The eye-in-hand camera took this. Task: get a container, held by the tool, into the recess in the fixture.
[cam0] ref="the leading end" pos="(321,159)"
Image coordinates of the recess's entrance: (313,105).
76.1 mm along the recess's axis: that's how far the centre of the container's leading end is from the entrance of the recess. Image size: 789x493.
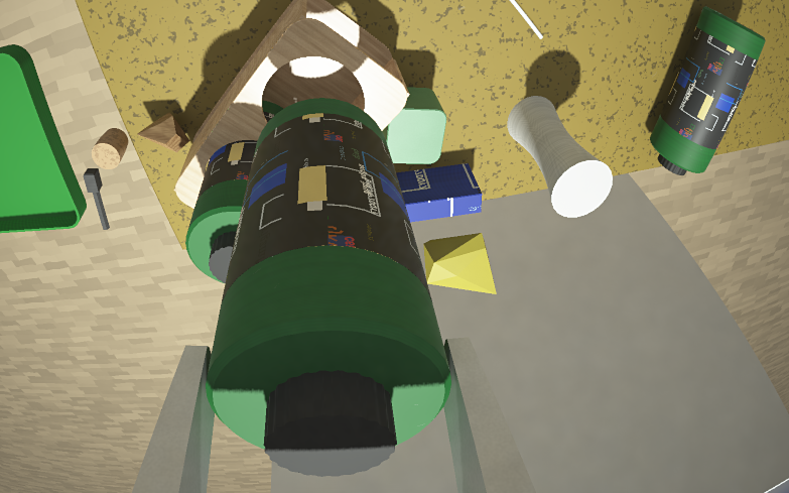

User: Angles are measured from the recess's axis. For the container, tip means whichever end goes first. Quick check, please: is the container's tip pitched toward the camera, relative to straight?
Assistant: No

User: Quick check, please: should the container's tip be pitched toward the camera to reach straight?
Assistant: Yes

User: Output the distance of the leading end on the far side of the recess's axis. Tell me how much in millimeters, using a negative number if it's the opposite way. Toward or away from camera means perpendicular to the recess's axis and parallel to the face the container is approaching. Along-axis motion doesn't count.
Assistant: -10

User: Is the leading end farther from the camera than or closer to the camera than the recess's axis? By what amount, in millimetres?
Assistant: closer, 10 mm

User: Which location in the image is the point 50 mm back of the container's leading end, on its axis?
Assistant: (323,221)

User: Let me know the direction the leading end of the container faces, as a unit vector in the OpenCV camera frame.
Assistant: [-0.02, -0.52, 0.86]

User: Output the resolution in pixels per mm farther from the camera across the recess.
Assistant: 1.5
